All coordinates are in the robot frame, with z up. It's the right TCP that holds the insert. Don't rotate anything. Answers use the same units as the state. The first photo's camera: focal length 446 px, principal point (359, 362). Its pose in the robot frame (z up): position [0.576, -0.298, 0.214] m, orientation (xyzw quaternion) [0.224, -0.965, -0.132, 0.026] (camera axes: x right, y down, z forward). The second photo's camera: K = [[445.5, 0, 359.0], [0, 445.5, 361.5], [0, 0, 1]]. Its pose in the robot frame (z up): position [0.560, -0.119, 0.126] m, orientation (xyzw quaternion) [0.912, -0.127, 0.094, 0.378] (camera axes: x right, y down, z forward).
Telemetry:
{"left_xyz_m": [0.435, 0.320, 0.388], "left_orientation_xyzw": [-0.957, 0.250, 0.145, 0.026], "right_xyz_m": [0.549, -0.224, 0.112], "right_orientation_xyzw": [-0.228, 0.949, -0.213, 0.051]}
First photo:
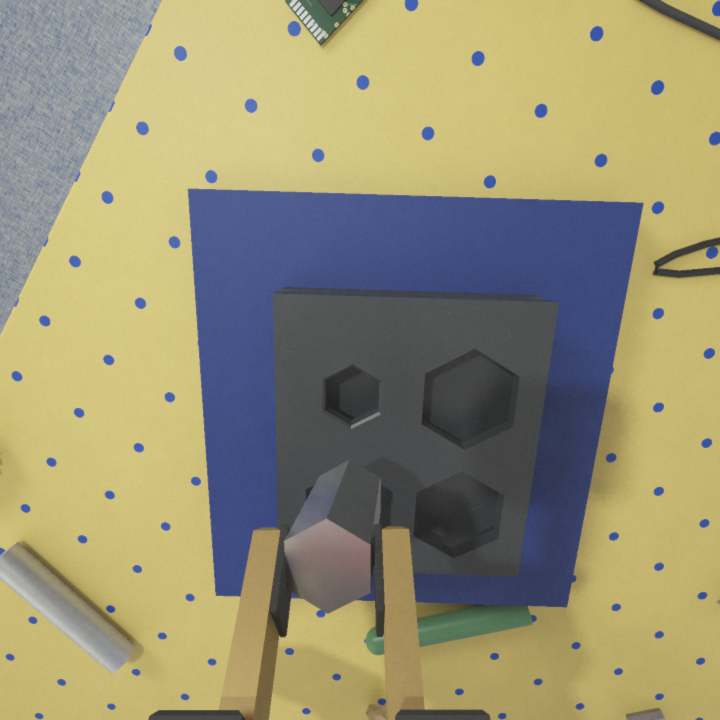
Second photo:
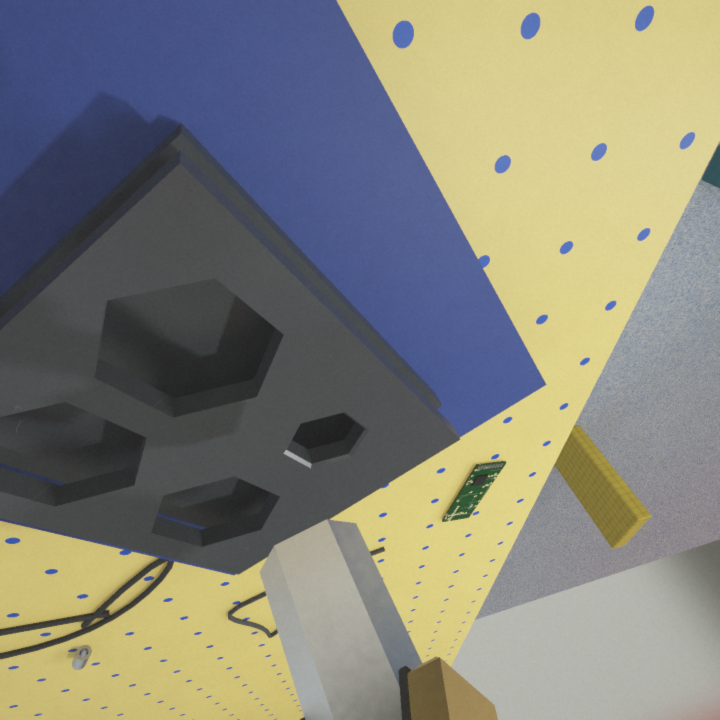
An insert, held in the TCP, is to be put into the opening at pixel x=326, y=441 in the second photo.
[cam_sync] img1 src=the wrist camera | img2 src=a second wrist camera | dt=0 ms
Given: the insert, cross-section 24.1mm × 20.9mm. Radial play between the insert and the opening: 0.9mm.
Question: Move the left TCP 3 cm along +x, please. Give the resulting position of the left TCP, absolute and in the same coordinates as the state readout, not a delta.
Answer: [0.465, 0.320, 0.388]
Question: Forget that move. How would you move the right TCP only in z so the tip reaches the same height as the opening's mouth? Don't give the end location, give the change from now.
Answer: [0.000, 0.000, -0.040]
